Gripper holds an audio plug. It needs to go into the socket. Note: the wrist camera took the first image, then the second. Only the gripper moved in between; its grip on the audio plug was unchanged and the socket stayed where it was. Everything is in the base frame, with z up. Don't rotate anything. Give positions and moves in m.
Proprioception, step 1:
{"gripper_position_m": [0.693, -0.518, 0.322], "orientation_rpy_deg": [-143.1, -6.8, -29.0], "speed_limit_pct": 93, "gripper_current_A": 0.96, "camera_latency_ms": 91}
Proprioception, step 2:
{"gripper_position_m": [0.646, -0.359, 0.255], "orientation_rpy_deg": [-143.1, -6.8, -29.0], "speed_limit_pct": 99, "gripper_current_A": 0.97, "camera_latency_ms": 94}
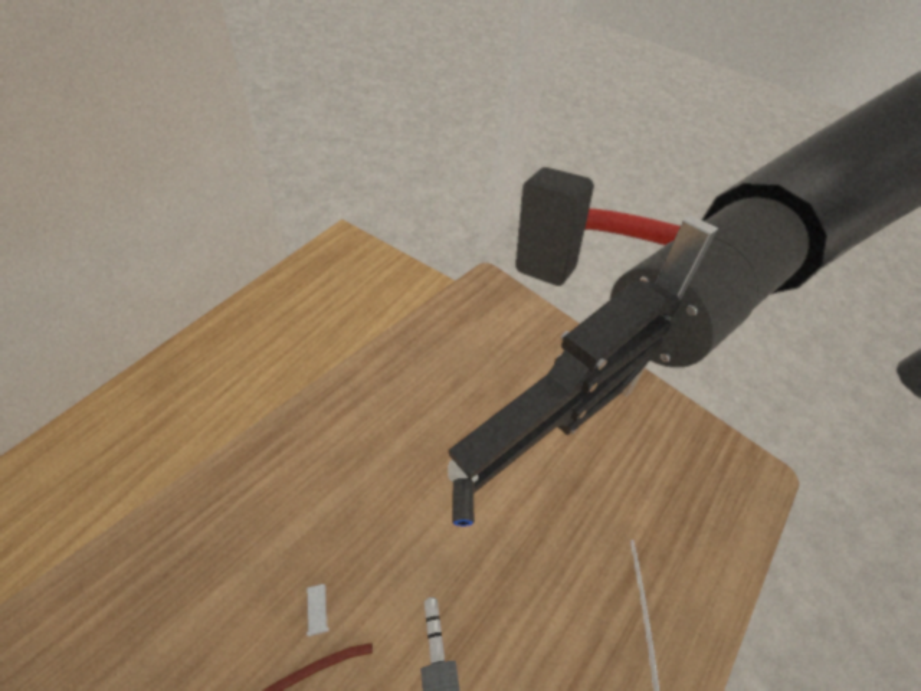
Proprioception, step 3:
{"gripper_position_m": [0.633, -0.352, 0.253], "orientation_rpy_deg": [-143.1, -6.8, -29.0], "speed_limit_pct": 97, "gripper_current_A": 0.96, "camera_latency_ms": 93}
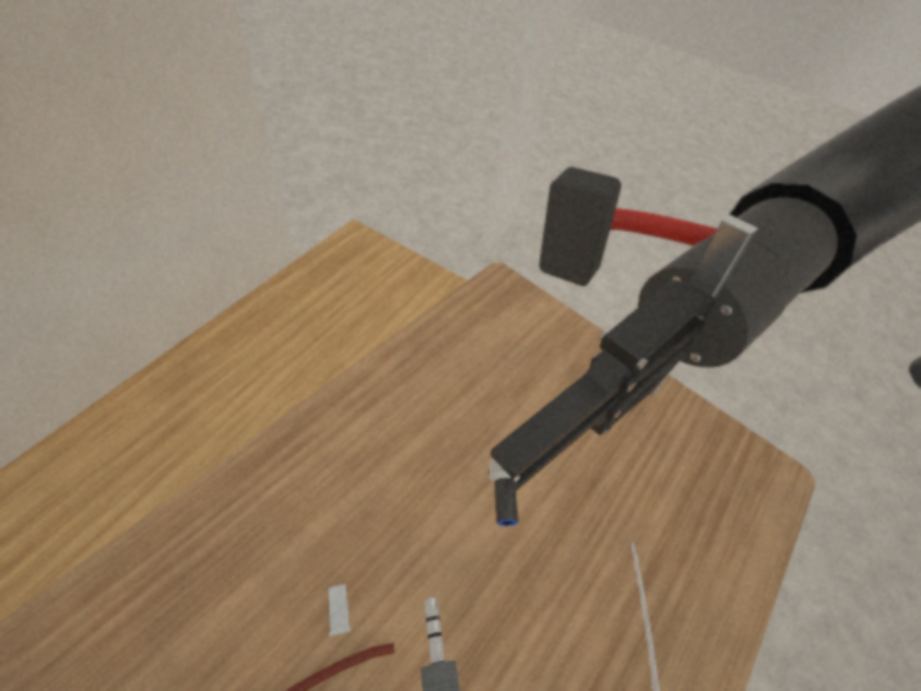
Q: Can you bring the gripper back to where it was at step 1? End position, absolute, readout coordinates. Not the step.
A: [0.693, -0.518, 0.322]
